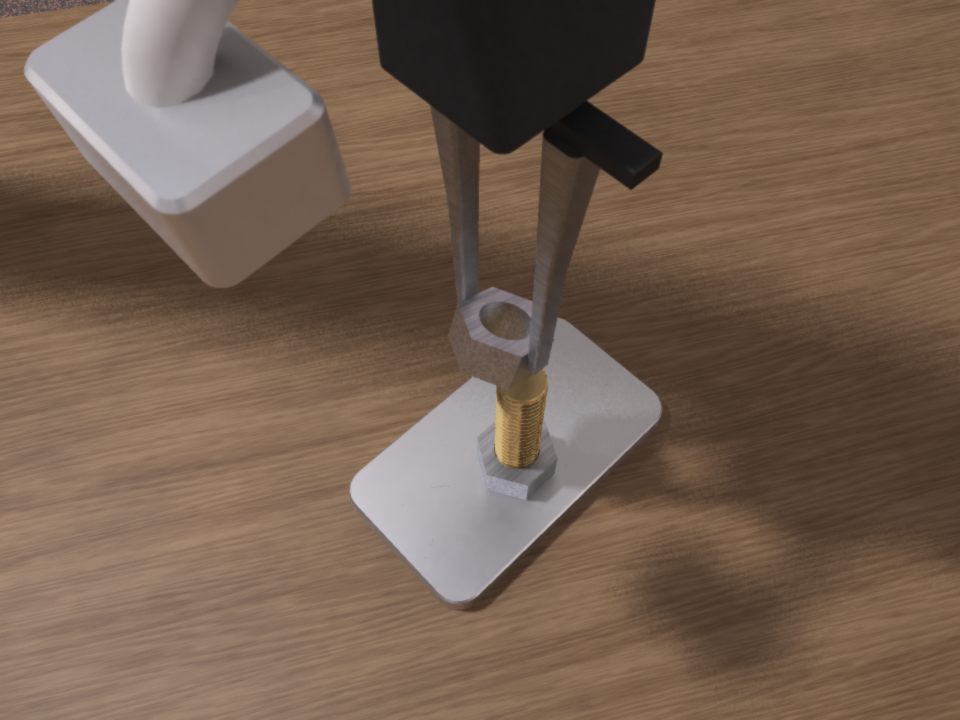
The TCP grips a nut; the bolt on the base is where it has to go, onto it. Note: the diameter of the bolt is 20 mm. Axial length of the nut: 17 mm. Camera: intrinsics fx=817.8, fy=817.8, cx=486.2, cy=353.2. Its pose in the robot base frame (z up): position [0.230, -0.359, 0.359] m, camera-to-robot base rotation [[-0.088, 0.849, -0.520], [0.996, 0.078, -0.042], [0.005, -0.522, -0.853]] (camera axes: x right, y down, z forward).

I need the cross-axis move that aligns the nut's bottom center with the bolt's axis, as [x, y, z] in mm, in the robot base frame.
[4.8, 11.4, 0.0]
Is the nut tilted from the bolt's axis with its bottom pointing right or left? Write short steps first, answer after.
Bottom at [494, 353]
10 mm back along its center line: [501, 334]
If it were straight, that would be at [494, 339]
The difference has a component of 6.5 px right
At about 2.75 px/mm, that's 6.5 / 2.75 = 2.4 mm
Its rear end leans asin(2.4 / 10) = 14° that way, so its bottom points left
=> Left
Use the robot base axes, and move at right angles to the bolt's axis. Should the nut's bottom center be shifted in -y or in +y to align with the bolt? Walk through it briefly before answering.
Move right ≈ 11.3 mm, along [-0.03, 1.00, 0.00]
Move away from the camera ≈ -5.1 mm, along [-1.00, -0.03, 0.00]
y: 11.3 × 1.0 + -5.1 × -0.03 = 11.5 mm
=> +y
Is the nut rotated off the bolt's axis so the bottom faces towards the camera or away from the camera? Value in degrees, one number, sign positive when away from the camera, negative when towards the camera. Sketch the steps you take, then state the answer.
Bottom at [494, 353]
10 mm back along its center line: [501, 334]
If it were straight, that would be at [494, 339]
The difference has a component of 6.2 px away from the camera
At about 2.31 px/mm, that's 6.2 / 2.31 = 2.7 mm
Its rear end leans asin(2.7 / 10) = 16° that way, so its bottom points towards the camera
=> -16
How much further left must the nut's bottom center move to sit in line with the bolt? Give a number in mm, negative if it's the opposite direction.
-11.3
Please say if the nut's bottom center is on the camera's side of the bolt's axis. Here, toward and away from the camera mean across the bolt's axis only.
No
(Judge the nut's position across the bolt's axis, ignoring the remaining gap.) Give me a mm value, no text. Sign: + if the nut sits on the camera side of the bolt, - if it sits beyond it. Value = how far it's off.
-5.1
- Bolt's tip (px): [522, 379]
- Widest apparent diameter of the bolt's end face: 48 px
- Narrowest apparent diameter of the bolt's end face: 41 px
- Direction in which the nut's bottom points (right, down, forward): [-0.26, 0.70, 0.66]
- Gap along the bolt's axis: 9.4 mm
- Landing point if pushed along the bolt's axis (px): [493, 366]
